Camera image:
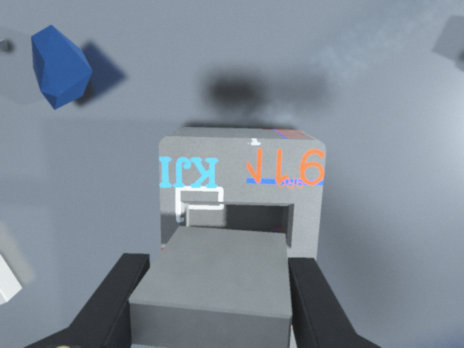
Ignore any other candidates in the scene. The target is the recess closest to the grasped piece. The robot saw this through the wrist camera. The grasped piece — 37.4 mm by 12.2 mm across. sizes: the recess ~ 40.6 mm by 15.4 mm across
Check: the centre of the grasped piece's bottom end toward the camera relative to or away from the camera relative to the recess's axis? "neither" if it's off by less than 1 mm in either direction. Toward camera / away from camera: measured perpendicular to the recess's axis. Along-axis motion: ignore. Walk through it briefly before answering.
Leading end at [231, 244], recess at [236, 224]
Gap along the axis ≈ 11.3 mm
Pushed straight in, it lands at [231, 232]
Its miss has a component of 7.2 px away from the camera
Scale that way ≈ 2.41 px/mm
Offset = 7.2 / 2.41 = 3.0 mm
Answer: Away
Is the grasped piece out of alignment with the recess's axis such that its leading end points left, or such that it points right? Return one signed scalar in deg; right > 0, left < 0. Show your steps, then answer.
Leading end at [231, 244]
30 mm back along its center line: [217, 294]
If it were straight, that would be at [230, 293]
The difference has a component of 13.0 px left
At about 3.71 px/mm, that's 13.0 / 3.71 = 3.5 mm
Its back end leans asin(3.5 / 30) = 7° that way, so its leading end points right
Answer: +7
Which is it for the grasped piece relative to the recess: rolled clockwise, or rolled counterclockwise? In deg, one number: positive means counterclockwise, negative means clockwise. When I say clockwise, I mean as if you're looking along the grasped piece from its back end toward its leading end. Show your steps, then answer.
Across its leading end, its midline runs from [181, 241] to [282, 248]
Matched to the recess, that would run from [181, 241] to [282, 248]
So it's rolled about 0°
Answer: 0
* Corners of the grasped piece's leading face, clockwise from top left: [181, 226], [283, 234], [281, 263], [181, 255]
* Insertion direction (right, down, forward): [0.00, -0.23, 0.97]
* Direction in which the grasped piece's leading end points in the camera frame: [0.12, -0.24, 0.96]
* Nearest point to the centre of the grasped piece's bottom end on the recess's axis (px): [236, 237]
